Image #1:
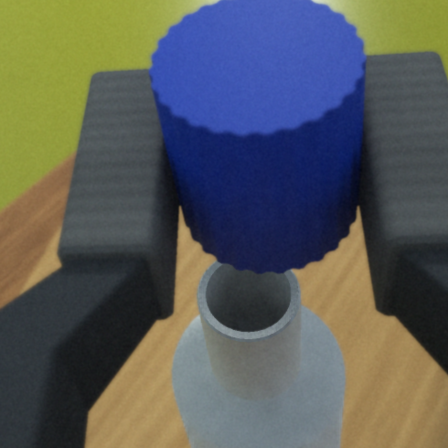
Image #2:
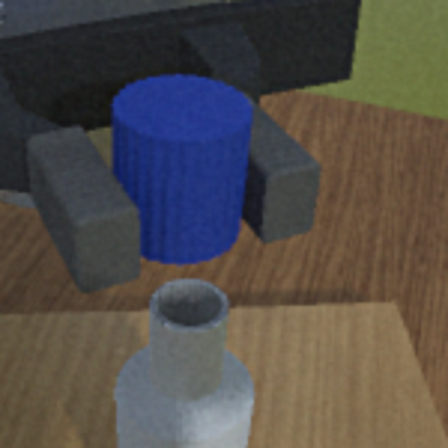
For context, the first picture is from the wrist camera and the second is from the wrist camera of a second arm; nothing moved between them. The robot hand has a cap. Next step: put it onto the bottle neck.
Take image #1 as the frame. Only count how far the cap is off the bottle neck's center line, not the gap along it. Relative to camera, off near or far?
Far

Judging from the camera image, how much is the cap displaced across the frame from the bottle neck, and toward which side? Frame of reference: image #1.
3.5 mm toward the right

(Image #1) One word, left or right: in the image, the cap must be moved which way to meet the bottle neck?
left

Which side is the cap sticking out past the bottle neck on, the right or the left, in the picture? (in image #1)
right
